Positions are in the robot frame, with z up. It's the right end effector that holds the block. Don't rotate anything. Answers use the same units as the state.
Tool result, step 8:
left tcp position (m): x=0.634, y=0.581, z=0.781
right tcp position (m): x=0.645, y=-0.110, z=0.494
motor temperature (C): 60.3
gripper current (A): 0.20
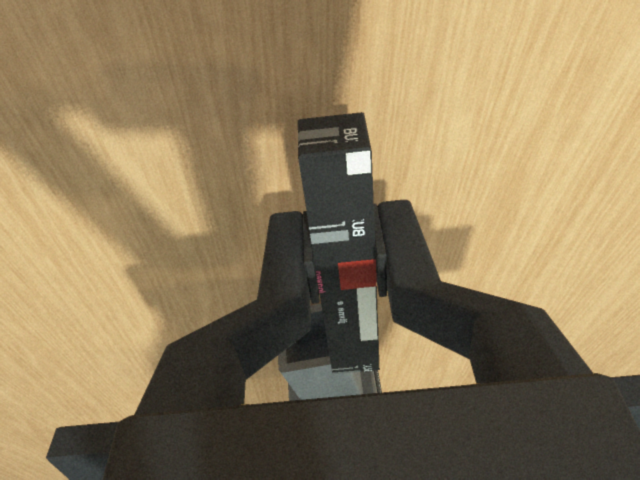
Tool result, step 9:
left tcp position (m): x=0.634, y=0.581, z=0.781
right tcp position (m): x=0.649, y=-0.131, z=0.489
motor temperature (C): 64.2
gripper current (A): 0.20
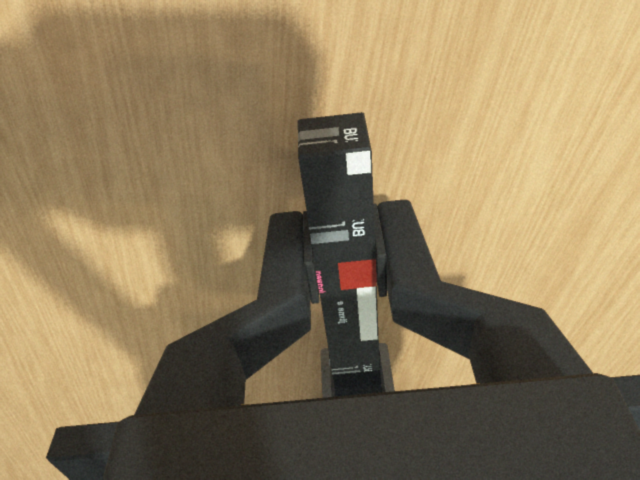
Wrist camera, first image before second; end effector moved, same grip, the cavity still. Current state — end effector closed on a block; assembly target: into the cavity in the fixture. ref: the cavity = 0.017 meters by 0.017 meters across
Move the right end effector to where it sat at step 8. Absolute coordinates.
x=0.645, y=-0.110, z=0.494
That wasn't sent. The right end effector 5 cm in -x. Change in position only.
x=-0.050, y=0.000, z=0.000
